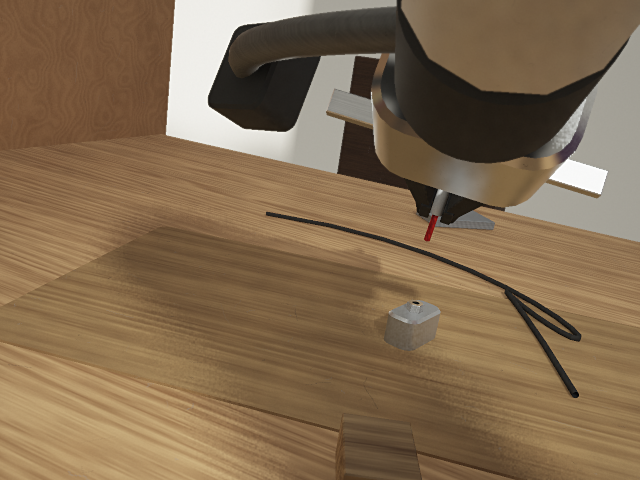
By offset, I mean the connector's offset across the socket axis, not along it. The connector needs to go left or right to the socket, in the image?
Right
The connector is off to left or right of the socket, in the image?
Left
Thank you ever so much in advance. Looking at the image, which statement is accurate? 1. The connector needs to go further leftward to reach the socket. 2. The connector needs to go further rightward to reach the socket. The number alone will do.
2
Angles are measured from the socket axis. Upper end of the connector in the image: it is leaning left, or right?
right
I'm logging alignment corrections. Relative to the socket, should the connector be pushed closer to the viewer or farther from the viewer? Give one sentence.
It should be pushed closer to the viewer.
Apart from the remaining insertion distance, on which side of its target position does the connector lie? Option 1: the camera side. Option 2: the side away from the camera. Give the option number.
2
